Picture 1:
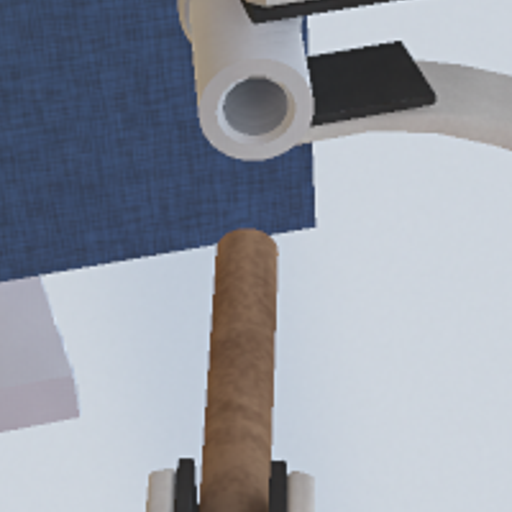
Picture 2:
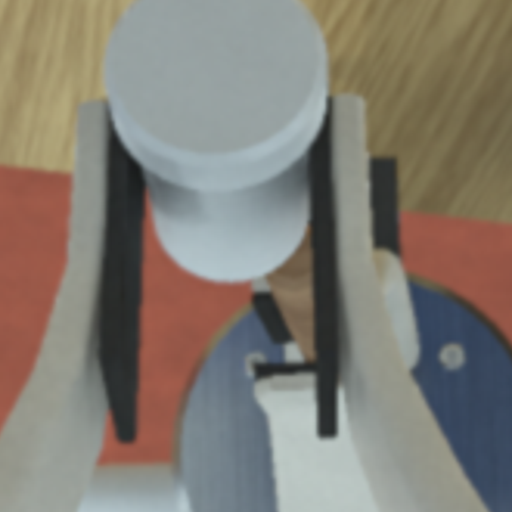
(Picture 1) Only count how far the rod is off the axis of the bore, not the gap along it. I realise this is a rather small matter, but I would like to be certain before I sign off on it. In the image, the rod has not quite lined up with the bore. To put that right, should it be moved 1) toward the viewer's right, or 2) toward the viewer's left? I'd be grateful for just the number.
1

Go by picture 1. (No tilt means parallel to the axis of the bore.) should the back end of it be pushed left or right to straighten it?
right

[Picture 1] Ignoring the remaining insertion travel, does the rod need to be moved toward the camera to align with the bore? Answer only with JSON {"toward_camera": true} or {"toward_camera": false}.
{"toward_camera": true}

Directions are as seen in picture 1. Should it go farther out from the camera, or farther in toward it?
Farther in toward the camera, 6 mm.

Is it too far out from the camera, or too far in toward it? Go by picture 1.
Too far out from the camera, 6 mm.

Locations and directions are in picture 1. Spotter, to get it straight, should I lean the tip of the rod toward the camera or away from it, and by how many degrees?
Away from the camera, 4°
